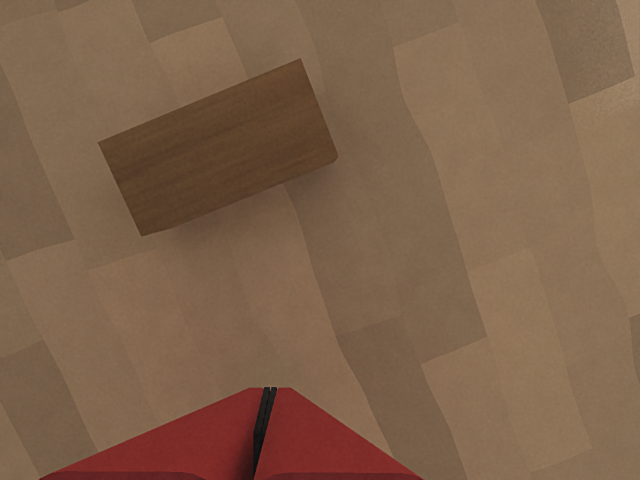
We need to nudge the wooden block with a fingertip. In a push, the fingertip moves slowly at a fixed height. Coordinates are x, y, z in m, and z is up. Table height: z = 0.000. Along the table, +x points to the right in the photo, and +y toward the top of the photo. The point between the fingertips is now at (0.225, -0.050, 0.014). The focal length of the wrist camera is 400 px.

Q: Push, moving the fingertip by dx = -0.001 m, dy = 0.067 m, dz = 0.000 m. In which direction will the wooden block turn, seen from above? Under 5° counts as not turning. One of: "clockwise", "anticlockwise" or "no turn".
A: anticlockwise

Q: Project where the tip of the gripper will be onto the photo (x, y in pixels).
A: (262, 161)

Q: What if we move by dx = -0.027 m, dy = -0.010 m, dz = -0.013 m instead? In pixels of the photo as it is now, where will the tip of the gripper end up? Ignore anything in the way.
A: (184, 425)

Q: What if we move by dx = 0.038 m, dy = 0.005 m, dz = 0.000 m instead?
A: (414, 397)
